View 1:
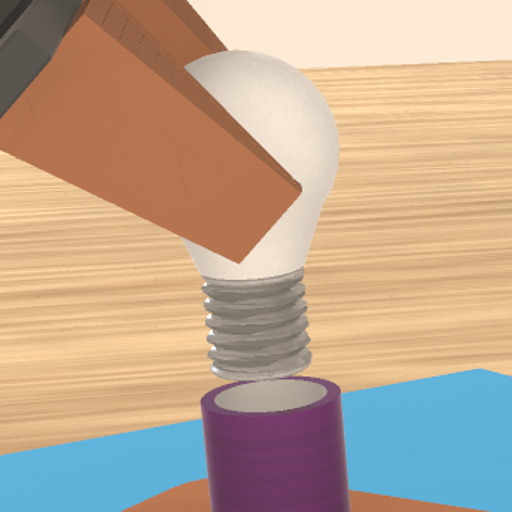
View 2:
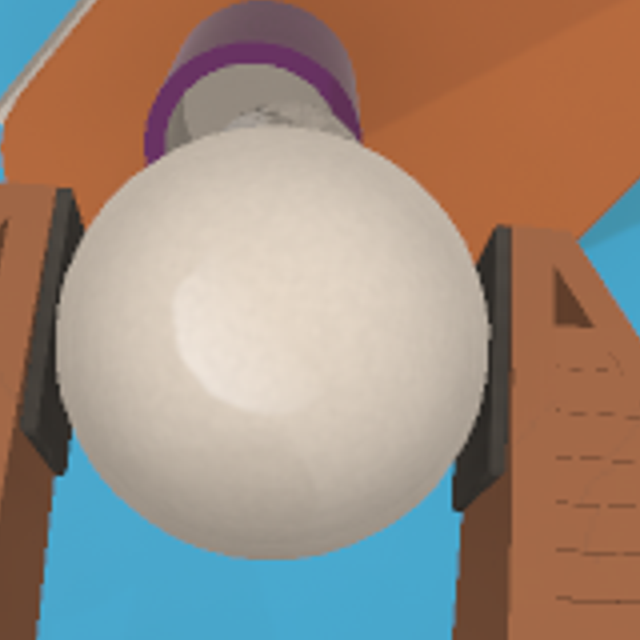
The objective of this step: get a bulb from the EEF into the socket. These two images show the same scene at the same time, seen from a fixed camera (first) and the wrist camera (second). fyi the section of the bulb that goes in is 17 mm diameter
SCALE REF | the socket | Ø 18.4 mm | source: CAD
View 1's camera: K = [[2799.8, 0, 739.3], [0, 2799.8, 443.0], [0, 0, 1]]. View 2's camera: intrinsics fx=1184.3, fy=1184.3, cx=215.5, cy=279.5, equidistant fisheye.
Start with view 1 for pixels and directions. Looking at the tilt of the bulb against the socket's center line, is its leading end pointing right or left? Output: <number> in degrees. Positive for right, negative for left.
0
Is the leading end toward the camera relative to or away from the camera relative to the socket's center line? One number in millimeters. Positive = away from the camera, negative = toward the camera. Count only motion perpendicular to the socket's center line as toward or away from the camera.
-4
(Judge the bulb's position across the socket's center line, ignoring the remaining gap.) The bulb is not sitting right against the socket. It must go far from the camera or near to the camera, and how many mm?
Far from the camera, by 4 mm.
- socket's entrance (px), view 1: (270, 395)
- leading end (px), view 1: (261, 367)
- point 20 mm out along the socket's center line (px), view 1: (260, 278)
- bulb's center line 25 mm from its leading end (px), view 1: (247, 217)
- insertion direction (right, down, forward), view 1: [0.04, 0.95, 0.31]
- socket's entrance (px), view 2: (252, 148)
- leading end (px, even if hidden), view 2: (286, 179)
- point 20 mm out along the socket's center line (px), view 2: (240, 216)
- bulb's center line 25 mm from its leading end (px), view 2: (277, 280)
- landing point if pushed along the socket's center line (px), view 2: (287, 160)
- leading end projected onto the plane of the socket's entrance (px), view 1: (264, 402)
